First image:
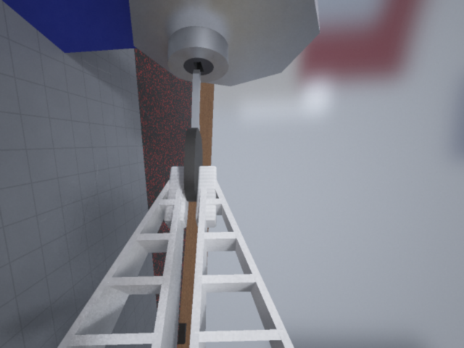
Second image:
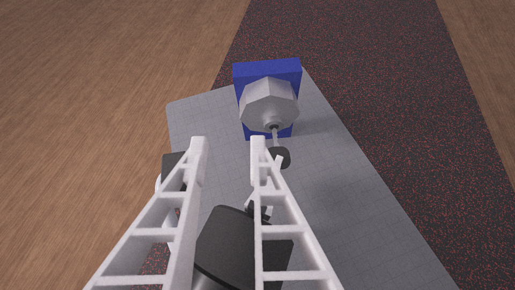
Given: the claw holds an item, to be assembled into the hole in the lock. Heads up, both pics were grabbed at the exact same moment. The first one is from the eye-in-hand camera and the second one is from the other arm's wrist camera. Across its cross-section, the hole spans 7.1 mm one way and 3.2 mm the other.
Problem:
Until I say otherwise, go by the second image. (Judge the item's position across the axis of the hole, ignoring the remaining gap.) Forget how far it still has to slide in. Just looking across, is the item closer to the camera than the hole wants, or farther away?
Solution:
farther away
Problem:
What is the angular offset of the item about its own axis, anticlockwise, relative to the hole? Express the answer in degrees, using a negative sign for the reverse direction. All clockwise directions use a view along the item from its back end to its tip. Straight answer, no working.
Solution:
-5
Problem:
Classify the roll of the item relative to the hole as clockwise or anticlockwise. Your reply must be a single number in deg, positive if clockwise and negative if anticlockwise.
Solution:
5
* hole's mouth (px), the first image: [198, 67]
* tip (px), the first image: [197, 71]
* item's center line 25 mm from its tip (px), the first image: [195, 129]
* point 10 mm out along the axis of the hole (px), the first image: [198, 89]
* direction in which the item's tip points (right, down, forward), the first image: [0.01, -0.99, 0.12]
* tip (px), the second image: [274, 128]
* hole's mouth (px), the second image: [273, 127]
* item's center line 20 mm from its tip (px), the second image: [276, 142]
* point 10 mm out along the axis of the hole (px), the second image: [274, 133]
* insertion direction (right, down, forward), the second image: [-0.07, -0.87, 0.49]
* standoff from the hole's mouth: 1.6 mm
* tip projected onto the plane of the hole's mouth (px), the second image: [274, 127]
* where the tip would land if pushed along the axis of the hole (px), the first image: [197, 67]
